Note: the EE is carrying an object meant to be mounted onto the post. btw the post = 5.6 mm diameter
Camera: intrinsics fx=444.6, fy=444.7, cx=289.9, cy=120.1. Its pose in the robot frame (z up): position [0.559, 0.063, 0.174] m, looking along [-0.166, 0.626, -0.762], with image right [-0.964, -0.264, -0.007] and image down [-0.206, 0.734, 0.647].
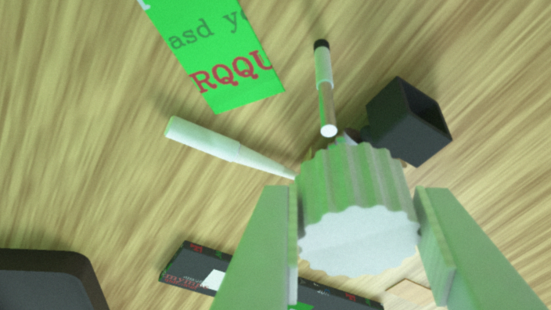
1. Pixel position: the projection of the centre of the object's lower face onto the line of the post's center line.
(334, 191)
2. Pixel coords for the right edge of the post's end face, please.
(336, 130)
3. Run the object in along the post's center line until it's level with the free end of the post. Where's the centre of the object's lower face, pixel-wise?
(341, 120)
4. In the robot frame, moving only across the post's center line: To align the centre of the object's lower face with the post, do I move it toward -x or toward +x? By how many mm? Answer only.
2.6 mm +x
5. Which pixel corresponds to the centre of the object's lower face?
(348, 181)
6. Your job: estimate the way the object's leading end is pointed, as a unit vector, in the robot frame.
[0.04, 0.01, -1.00]
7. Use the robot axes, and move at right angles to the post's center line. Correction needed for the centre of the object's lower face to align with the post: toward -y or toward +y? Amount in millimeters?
5.5 mm +y
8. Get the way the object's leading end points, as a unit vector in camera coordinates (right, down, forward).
[-0.03, -0.65, 0.76]
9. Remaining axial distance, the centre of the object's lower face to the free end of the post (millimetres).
27.6 mm
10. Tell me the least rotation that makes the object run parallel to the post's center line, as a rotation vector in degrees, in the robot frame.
[0, 2, 0]
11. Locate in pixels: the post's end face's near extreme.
(328, 125)
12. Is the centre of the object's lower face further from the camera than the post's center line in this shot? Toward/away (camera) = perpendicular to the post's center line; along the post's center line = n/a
No
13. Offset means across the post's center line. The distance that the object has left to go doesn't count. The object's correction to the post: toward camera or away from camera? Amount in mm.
Away from camera, 4.0 mm.
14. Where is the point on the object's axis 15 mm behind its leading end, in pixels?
(355, 223)
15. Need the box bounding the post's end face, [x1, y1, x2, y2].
[320, 124, 336, 136]
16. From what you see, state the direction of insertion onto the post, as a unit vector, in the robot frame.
[0.00, 0.00, -1.00]
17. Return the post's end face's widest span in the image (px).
16
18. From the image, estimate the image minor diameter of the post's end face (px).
12
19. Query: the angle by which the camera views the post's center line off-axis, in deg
42
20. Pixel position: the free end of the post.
(328, 131)
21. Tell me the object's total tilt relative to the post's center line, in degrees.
2
